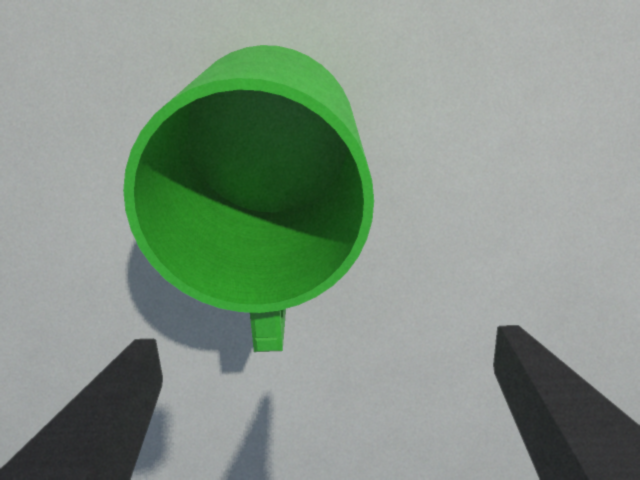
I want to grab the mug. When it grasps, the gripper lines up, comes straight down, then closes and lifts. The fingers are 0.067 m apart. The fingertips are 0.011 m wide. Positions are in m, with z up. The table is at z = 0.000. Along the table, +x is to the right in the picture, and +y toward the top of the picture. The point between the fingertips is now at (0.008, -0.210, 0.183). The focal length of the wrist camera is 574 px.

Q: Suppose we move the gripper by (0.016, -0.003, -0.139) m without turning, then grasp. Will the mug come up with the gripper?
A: Yes.

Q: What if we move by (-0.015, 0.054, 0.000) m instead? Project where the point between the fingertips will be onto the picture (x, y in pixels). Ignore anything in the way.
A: (232, 72)

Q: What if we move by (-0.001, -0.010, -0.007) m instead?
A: (319, 373)

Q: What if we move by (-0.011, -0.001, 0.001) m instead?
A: (270, 357)

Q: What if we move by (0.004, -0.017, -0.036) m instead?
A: (339, 323)

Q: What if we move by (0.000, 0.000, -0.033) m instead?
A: (324, 275)

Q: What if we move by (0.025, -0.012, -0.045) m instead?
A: (411, 291)

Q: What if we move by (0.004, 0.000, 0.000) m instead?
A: (345, 352)
